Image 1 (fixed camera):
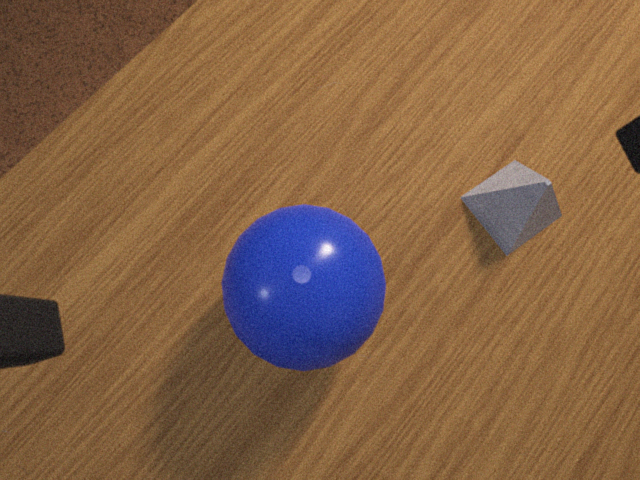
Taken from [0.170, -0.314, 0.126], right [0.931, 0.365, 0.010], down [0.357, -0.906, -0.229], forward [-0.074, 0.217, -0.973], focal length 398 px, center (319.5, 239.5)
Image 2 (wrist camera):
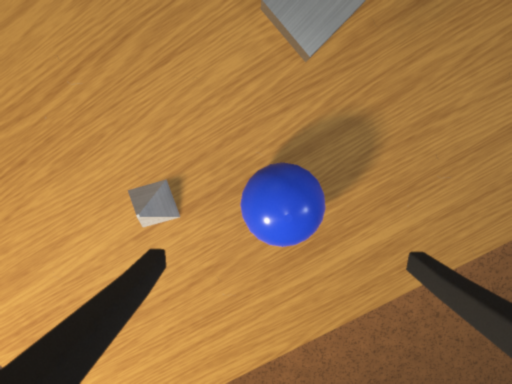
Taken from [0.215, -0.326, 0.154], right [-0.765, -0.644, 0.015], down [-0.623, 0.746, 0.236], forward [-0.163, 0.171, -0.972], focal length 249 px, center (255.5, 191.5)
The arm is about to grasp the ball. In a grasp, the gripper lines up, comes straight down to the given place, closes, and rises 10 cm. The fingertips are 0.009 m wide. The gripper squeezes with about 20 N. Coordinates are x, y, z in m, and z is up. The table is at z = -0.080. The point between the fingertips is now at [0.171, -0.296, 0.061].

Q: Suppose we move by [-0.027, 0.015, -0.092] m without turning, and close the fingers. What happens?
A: It slips out of the fingers as they lift.

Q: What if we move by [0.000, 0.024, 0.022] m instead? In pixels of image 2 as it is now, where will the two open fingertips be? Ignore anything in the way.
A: [104, 338] and [394, 340]

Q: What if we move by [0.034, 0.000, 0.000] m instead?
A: [94, 208] and [350, 212]

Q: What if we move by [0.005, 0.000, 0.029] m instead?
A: [117, 298] and [454, 300]
